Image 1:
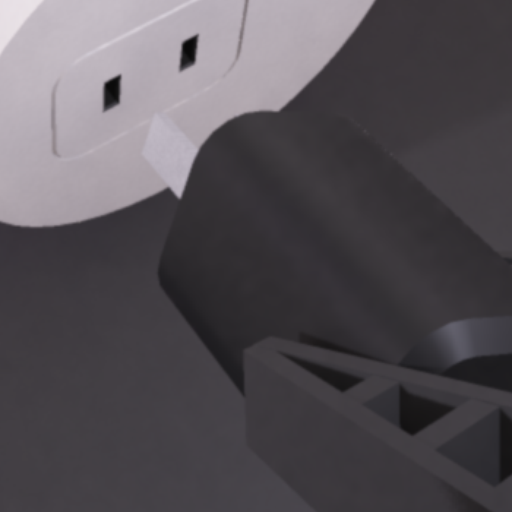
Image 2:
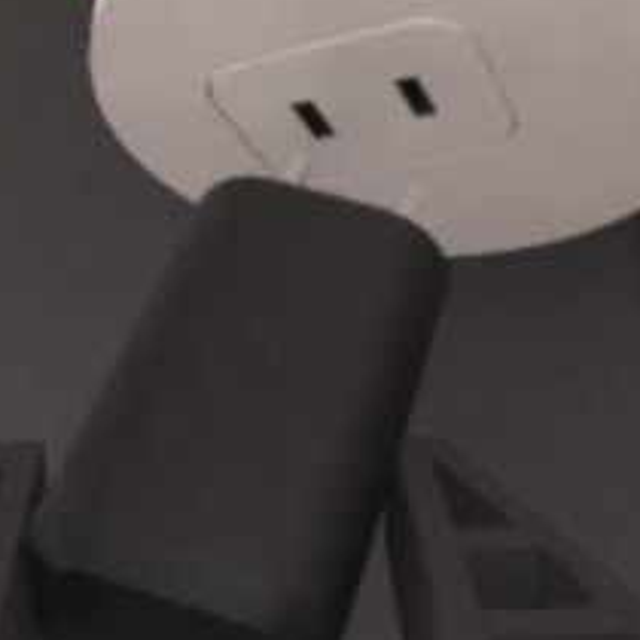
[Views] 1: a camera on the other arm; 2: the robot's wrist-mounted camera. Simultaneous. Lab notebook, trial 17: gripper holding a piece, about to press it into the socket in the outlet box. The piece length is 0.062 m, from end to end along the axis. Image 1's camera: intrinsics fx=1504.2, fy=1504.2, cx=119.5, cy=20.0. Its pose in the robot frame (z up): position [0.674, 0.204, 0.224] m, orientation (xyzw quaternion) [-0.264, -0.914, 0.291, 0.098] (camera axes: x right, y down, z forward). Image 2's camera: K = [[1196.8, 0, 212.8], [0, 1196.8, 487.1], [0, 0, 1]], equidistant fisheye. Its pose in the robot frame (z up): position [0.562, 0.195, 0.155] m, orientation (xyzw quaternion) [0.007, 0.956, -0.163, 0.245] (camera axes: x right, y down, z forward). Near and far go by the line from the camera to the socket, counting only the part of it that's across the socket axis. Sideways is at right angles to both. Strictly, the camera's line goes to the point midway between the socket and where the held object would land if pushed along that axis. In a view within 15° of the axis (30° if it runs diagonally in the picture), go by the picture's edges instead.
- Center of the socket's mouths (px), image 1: (150, 73)
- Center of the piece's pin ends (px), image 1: (192, 132)
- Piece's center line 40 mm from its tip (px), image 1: (357, 314)
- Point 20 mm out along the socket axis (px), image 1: (234, 180)
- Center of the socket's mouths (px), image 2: (364, 108)
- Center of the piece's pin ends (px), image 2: (356, 188)
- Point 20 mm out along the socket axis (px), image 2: (362, 258)
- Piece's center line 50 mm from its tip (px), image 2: (210, 553)
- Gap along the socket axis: 11.2 mm
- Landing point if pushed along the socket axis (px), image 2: (356, 107)
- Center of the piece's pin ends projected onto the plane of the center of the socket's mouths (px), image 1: (146, 73)
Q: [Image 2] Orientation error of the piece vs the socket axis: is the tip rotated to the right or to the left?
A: Right
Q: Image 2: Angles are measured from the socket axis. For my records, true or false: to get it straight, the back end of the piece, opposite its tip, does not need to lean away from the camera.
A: False
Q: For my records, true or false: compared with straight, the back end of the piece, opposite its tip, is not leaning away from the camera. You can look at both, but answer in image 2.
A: True
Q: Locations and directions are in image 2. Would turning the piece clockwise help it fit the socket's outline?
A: No.
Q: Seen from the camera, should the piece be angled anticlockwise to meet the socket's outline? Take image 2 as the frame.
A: Yes
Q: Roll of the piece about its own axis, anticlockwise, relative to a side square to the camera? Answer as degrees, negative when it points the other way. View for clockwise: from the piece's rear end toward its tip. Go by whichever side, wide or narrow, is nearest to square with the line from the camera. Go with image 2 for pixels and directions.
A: 8.5
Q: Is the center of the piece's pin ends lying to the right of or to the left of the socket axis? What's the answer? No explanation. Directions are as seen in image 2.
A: Left
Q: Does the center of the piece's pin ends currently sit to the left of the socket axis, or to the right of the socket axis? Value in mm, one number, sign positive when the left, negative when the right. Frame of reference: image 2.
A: 0.8
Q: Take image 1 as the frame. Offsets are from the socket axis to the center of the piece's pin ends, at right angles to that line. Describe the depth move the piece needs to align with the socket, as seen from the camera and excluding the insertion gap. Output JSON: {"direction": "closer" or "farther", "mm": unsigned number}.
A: {"direction": "farther", "mm": 0.7}
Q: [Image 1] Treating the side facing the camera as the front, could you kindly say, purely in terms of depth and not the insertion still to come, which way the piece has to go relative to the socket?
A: Toward the back
